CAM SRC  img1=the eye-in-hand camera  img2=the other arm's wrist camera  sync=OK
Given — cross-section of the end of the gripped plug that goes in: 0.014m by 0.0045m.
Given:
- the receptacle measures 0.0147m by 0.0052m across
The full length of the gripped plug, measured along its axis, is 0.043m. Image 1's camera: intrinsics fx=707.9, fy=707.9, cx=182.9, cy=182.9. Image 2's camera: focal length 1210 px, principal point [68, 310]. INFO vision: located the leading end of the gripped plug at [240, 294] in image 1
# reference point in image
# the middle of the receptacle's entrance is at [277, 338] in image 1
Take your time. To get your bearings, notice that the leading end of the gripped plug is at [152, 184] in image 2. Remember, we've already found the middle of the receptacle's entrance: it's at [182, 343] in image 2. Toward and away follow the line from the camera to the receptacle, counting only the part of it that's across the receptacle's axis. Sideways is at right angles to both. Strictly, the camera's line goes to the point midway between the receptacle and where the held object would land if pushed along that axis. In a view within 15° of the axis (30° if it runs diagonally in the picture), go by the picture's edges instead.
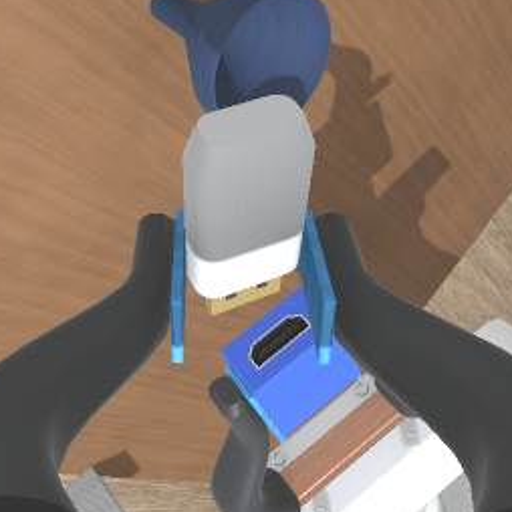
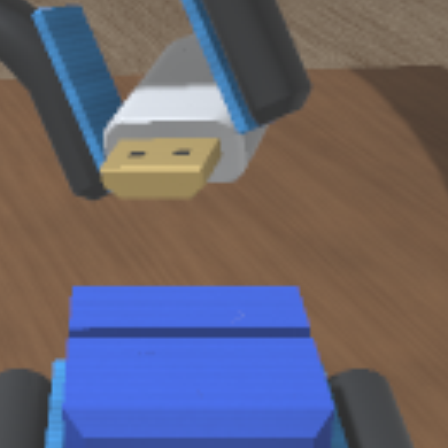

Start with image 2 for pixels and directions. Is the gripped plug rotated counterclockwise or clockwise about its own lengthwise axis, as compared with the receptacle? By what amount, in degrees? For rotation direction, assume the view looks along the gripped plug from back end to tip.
9° clockwise
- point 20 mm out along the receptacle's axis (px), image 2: [175, 266]
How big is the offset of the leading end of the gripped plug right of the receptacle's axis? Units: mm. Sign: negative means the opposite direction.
-2.1
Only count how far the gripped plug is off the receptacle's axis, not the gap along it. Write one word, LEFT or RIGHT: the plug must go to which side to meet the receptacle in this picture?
RIGHT
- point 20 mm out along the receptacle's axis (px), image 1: [250, 293]
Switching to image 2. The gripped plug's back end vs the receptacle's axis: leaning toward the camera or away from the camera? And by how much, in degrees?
7° toward
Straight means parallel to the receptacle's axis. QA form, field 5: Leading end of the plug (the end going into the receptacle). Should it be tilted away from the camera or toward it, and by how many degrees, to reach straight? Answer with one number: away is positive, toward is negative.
-7°
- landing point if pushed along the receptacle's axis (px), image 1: [285, 366]
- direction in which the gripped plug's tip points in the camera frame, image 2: [-0.35, 0.55, -0.76]
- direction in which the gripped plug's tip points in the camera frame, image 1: [0.02, 0.70, 0.72]
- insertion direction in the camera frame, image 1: [0.37, 0.61, 0.70]
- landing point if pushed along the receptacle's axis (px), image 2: [158, 288]
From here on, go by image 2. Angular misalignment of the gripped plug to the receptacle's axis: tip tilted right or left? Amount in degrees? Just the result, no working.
20° left
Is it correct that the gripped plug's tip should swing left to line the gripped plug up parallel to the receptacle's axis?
no
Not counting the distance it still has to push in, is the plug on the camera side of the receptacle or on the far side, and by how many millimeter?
On the camera side, 6.9 mm.
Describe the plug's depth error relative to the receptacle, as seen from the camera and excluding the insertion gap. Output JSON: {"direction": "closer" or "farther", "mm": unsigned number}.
{"direction": "closer", "mm": 6.9}
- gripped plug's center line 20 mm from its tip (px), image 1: [244, 225]
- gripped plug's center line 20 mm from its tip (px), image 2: [194, 117]
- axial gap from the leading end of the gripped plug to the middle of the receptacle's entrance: 31.1 mm
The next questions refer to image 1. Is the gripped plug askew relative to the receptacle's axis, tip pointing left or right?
left
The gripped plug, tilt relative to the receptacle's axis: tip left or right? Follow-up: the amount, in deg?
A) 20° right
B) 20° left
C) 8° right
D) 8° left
B
